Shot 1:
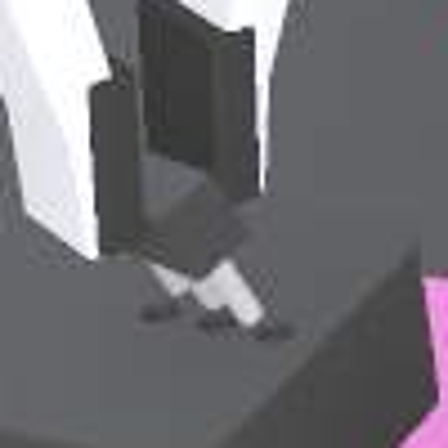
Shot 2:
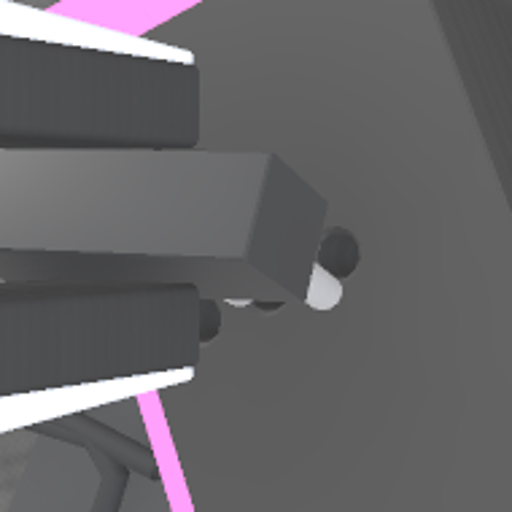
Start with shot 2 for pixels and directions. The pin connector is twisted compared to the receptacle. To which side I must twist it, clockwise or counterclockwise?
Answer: Counterclockwise
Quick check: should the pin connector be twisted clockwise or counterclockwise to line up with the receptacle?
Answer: counterclockwise
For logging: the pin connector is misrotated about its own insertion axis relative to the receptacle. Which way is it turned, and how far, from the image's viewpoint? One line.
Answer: clockwise 23 degrees
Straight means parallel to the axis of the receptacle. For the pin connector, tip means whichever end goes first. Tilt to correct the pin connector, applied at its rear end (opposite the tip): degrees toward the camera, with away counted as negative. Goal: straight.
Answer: -9°
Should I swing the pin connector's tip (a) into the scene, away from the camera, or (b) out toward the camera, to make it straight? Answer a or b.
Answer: b
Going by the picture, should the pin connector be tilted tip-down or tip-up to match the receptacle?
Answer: tip-up
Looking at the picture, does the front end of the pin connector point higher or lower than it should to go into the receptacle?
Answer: lower
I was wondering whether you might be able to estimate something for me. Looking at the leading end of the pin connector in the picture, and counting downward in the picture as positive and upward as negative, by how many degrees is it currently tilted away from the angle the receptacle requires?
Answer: +19°
